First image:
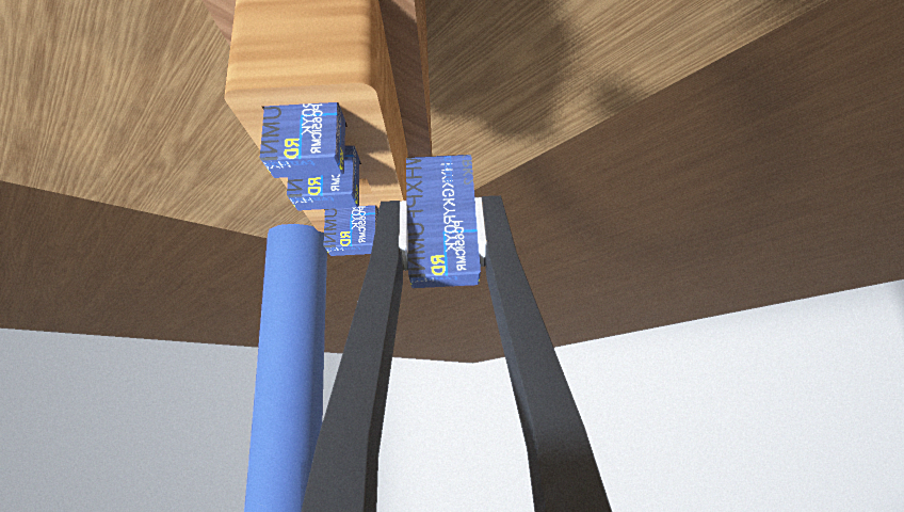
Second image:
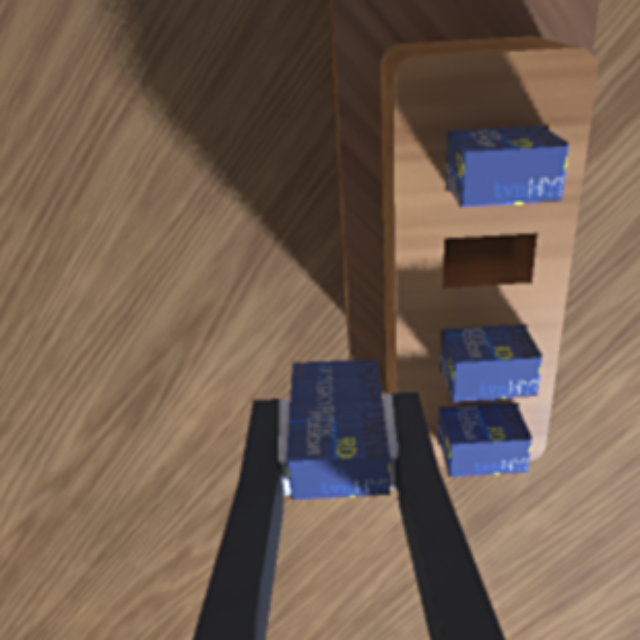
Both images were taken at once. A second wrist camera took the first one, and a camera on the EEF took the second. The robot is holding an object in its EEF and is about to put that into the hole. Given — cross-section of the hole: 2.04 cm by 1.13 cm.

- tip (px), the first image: (439, 164)
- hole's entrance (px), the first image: (340, 187)
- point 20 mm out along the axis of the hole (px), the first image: (339, 240)
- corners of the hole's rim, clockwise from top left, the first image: (307, 181), (366, 178), (372, 193), (316, 196)
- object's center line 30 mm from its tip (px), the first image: (443, 255)
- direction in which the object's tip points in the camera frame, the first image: [-0.05, -0.93, 0.37]
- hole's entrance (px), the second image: (489, 261)
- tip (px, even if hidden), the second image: (335, 379)
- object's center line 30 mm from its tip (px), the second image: (338, 454)
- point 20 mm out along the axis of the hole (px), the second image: (509, 294)
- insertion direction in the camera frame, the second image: [-0.04, -0.58, 0.81]
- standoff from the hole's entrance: 6.3 mm
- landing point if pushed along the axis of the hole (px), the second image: (335, 366)
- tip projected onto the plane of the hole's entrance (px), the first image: (438, 146)
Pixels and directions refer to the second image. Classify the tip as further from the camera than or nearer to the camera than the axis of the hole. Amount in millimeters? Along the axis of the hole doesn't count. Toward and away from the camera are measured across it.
further, 14.2 mm
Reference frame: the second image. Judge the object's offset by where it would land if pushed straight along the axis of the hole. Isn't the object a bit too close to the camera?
No
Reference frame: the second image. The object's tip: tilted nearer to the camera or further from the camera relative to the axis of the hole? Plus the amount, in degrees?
nearer, 2.1°
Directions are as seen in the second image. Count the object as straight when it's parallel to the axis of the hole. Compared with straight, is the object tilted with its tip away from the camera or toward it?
It's tilted with its tip toward the camera.
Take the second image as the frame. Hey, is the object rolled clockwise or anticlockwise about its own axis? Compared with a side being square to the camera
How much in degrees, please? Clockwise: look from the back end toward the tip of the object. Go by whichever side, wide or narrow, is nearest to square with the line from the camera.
anticlockwise, 0.9°
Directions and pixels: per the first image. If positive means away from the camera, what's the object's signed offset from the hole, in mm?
-28.2 mm
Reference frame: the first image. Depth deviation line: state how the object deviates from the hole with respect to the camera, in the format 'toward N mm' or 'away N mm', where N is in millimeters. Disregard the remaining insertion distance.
toward 28.2 mm
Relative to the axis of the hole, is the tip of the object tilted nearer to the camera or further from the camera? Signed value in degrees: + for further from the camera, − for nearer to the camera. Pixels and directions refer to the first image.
2.3
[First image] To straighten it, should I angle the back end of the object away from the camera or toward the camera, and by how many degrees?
Away from the camera, 2.3 degrees
